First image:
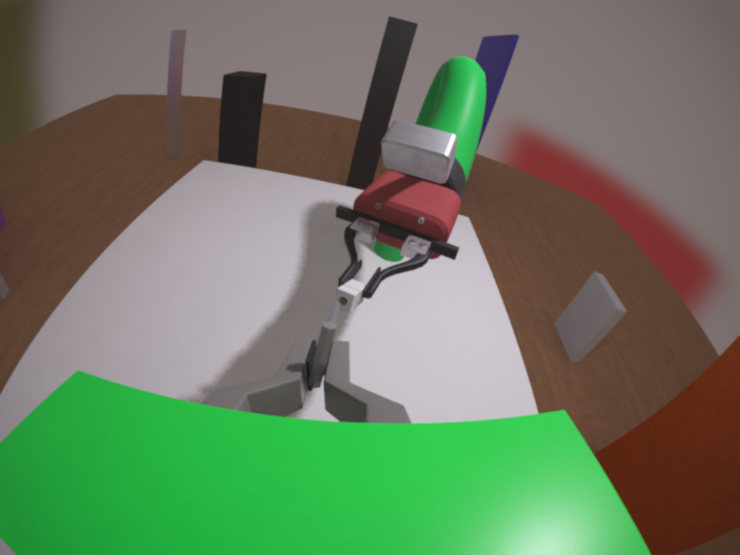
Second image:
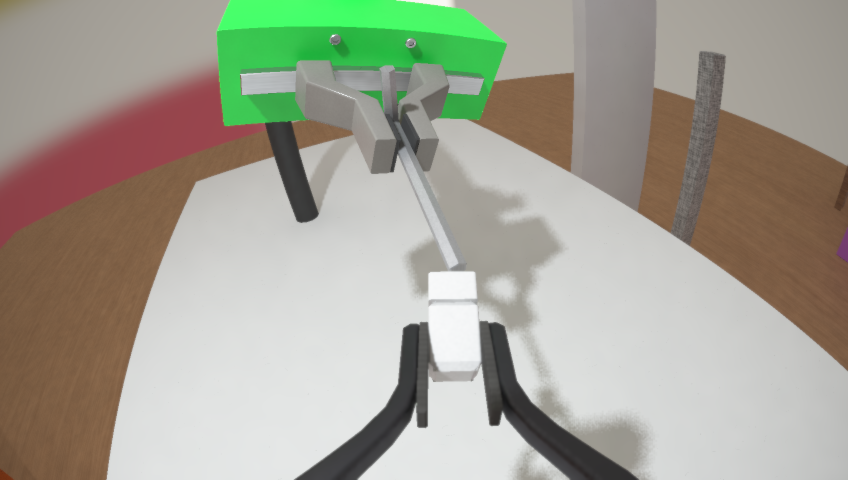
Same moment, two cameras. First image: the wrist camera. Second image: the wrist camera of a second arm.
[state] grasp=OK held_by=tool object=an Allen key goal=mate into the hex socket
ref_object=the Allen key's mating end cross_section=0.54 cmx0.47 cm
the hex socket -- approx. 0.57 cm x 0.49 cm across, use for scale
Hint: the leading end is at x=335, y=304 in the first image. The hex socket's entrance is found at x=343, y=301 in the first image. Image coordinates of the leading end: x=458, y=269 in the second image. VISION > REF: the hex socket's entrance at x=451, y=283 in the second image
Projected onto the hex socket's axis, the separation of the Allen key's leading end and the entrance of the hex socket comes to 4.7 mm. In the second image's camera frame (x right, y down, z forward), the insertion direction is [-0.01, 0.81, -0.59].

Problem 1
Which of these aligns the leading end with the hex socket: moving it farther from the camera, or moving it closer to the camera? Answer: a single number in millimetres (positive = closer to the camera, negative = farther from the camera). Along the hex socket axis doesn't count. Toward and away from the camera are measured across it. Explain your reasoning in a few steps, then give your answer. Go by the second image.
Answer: The second image: leading end at x=458, y=269, hex socket at x=451, y=283
The first image: leading end at x=335, y=304, hex socket at x=343, y=301
Let g be the gap along the axis, d the offset away from the second image's camera, and s the offset to the right in the second image
s ≈ 1.9 mm
In the second image it looks 3.4 mm out along the axis: 0.87 g - 0.49 d + 0.01 s = 3.4
In the first image it looks 4.2 mm out along the axis: 0.49 g + 0.76 d + 0.43 s = 4.2
Solving: g = 4.7 mm, d = 1.4 mm
Final answer: 1.4
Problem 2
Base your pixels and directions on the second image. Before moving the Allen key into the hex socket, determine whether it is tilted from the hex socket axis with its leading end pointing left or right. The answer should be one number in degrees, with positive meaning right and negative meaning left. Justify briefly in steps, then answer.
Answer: Leading end at x=458, y=269
50 mm back along its center line: x=404, y=150
If it were straight, that would be at x=450, y=144
The difference has a component of 46.3 px left
At about 2.93 px/mm, that's 46.3 / 2.93 = 15.8 mm
Its back end leans asin(15.8 / 50) = 18° that way, so its leading end points right
Final answer: 18
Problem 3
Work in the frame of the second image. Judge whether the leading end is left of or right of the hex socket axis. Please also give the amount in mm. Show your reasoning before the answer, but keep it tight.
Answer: Leading end at x=458, y=269, hex socket at x=451, y=283
Gap along the axis ≈ 4.7 mm
Pushed straight in, it lands at x=459, y=285
Its miss has a component of 7.7 px right
Scale that way ≈ 3.98 px/mm
Offset = 7.7 / 3.98 = 1.9 mm
Final answer: right, 1.9 mm
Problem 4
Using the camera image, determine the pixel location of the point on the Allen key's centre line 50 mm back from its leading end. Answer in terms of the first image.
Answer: x=322, y=353
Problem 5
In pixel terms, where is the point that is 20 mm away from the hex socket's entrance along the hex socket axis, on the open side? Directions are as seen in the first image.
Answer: x=327, y=312
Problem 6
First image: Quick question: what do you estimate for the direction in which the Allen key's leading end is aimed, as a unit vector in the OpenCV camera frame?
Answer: [0.02, -0.31, 0.95]
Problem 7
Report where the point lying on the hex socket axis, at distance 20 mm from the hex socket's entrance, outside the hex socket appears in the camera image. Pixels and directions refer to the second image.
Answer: x=448, y=220
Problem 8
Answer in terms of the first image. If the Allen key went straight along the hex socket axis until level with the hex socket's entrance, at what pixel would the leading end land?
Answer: x=339, y=301
